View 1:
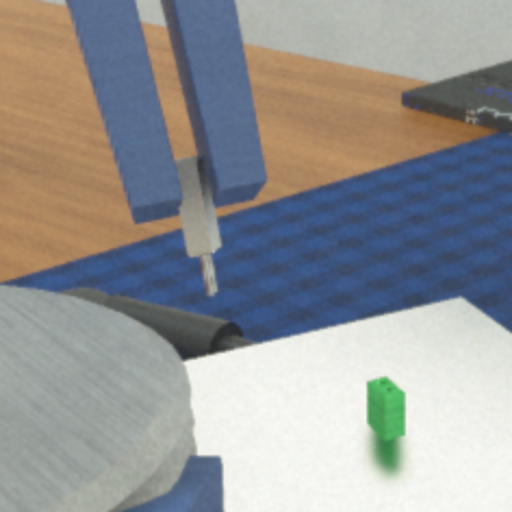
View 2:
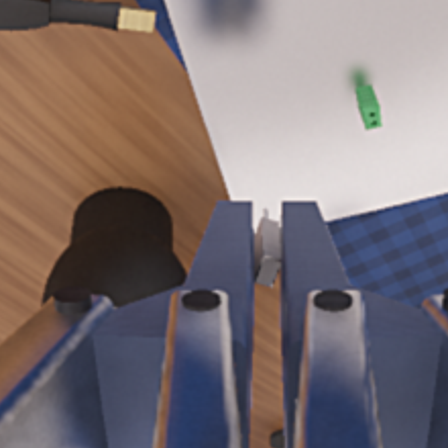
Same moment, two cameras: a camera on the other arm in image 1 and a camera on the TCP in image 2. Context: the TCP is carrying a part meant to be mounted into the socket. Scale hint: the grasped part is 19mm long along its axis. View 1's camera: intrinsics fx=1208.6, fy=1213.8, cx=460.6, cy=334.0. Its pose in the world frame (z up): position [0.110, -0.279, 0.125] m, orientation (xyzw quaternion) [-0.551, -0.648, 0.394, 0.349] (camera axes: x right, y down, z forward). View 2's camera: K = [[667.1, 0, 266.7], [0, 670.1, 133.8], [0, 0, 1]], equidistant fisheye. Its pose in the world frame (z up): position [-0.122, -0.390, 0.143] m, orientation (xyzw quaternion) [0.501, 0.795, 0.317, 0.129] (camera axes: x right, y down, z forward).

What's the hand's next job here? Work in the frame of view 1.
Swing the part's rear end 7 degrees right and 15 degrees to the near side, pivoting on its leading end. Turn it 30 degrees counterclockwise, as seen from its rear end. Move the part 26 mm right and 10 mm to the far side. Then guide it straight in.

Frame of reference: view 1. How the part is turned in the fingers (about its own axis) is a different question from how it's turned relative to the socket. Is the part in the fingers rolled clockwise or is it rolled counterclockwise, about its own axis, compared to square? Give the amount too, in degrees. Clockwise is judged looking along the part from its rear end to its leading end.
Hard to tell from this view: probably between 39 degrees clockwise and 3 degrees clockwise. I'd look again from closer, or from another side.
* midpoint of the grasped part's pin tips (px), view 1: (212,293)
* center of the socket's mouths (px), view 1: (385,385)
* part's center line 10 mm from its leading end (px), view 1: (200,224)
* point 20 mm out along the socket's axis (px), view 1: (384,272)
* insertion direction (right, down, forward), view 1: [-0.02, 0.89, 0.45]
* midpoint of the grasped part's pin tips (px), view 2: (263,215)
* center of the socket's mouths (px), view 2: (373,119)
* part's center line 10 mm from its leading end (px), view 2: (265,242)
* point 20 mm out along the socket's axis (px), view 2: (395,180)
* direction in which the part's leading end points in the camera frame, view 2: [-0.04, -0.40, 0.91]
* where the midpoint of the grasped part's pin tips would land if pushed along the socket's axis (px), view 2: (252,143)
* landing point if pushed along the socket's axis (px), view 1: (223,425)
